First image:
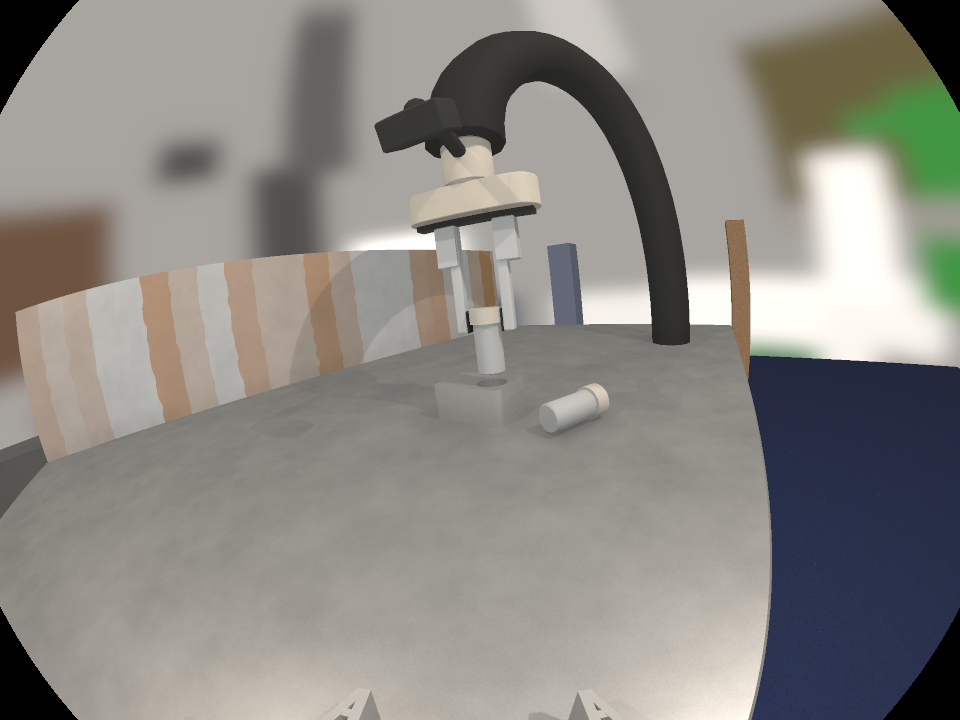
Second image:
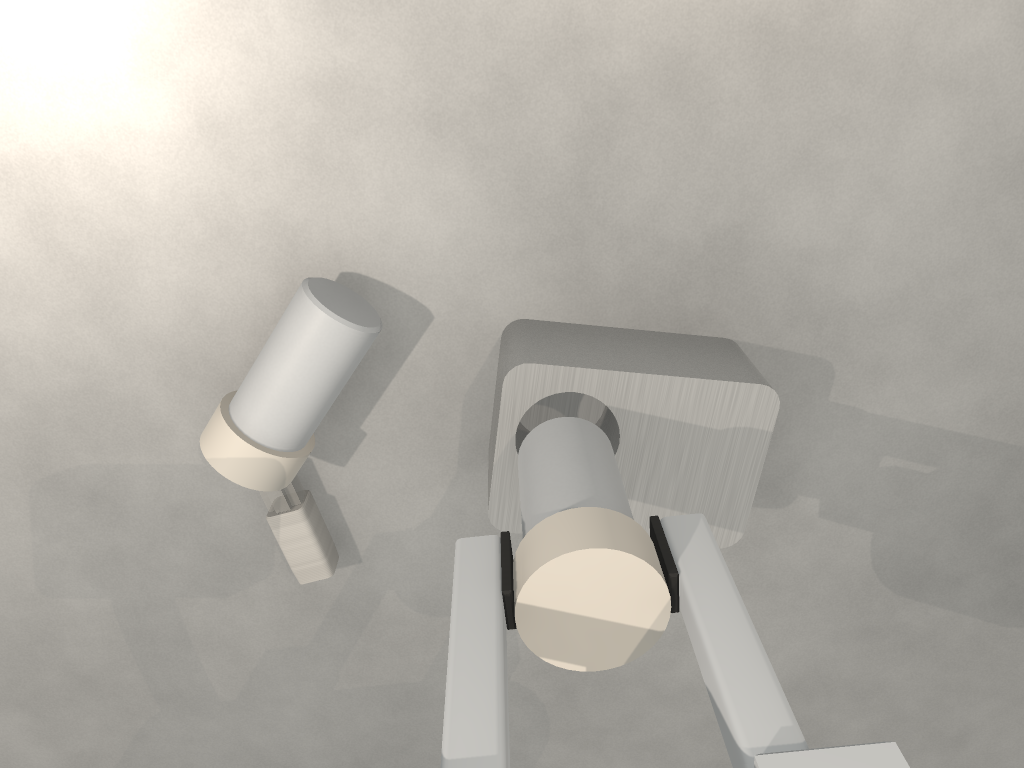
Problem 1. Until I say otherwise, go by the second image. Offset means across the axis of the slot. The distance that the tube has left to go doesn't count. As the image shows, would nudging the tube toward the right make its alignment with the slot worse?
No
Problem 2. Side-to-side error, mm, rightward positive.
-1.6 mm
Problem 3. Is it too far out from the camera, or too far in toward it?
Too far in toward the camera, 0.8 mm.
